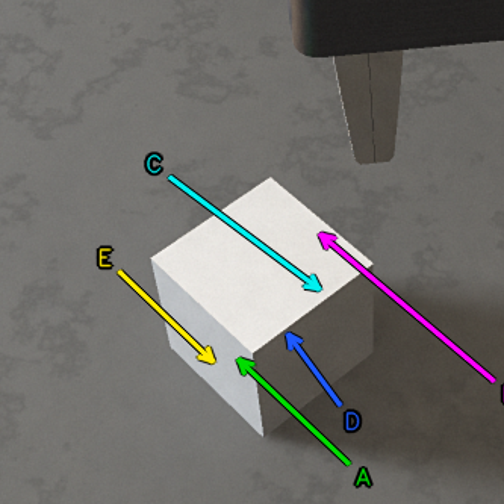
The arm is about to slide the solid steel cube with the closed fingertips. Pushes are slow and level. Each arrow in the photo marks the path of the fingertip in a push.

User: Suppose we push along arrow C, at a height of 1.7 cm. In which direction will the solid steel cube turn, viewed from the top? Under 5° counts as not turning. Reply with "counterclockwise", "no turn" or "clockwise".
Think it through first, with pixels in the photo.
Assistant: The push goes from [170, 177] to [318, 288].
In the photo, it goes mostly right.
The center of mass is at [267, 307]. Projected to the push's height, it's at [268, 319].
The push's line passes above the center of mass.
Pushing right, above the center of mass, turns it clockwise.
Answer: clockwise
